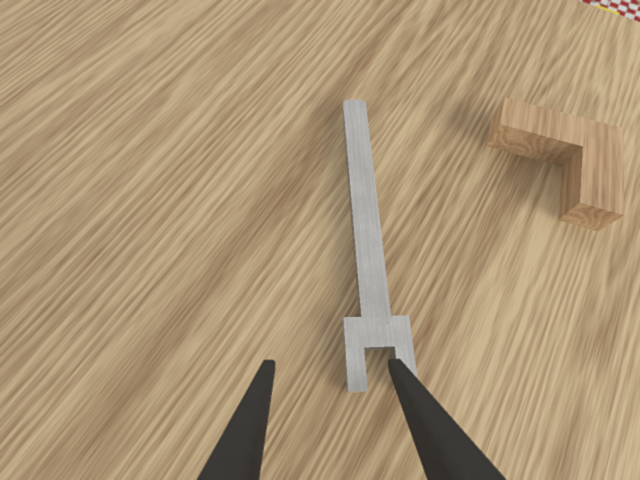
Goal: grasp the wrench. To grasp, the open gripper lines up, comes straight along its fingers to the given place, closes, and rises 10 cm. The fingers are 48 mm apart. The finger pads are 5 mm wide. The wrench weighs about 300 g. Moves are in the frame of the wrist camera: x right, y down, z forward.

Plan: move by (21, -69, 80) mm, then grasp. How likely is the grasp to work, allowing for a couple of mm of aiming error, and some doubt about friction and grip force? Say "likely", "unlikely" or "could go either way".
could go either way

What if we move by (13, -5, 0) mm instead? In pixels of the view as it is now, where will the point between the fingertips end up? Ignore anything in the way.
(361, 353)

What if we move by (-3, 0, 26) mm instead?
(323, 347)
